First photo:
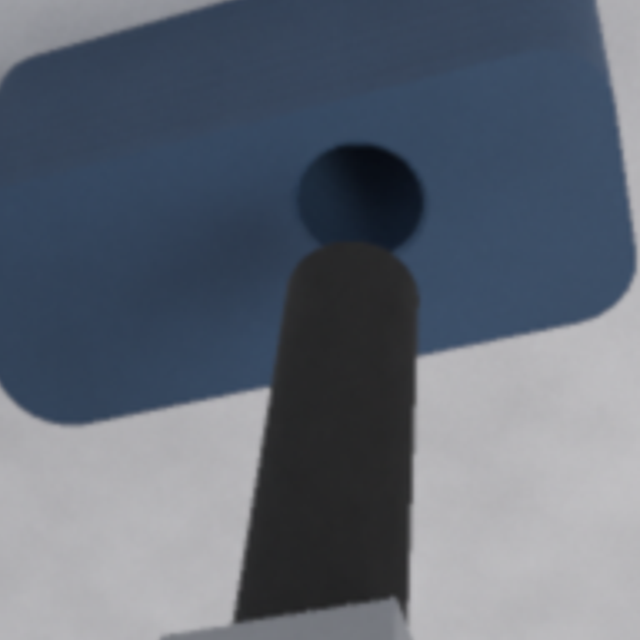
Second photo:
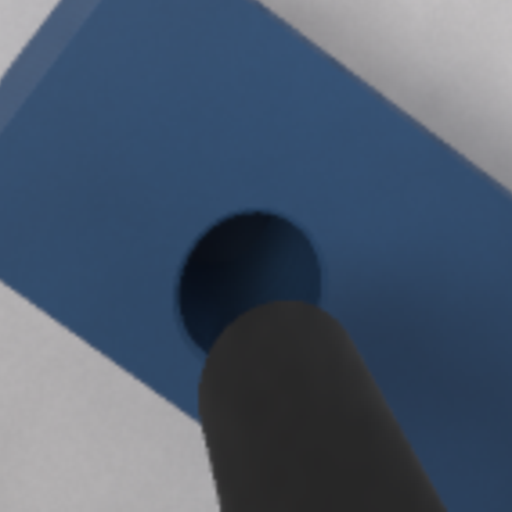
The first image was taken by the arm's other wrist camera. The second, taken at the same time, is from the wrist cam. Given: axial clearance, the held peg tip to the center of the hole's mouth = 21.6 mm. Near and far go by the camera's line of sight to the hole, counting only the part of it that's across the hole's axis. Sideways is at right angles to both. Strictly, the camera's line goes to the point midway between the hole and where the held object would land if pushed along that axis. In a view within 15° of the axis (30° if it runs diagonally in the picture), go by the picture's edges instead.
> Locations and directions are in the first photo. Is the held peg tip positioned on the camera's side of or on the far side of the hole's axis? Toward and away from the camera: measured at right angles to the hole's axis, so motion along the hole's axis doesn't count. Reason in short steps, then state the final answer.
The first photo: leading end at x=353, y=291, hole at x=359, y=206
The second photo: leading end at x=277, y=379, hole at x=252, y=290
Let g be the gap along the axis, d the offset away from the first photo's camera, and s the offset to the right in the first photo
s ≈ 0.3 mm
In the first photo it looks 10.0 mm out along the axis: 0.5 g + 0.87 d = 10.0
In the second photo it looks -0.9 mm across the axis (right is positive): 0.99 d - 0.14 s = -0.9
Solving: g = 21.5 mm, d = -0.9 mm
So: camera's side
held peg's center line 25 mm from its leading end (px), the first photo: x=340, y=421
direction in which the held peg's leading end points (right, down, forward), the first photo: [0.04, -0.75, 0.66]
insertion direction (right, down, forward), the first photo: [0.04, -0.75, 0.66]
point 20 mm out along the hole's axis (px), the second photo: x=283, y=369
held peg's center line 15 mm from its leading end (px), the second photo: x=308, y=461
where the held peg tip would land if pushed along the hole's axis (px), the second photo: x=244, y=293
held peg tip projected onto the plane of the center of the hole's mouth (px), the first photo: x=362, y=200
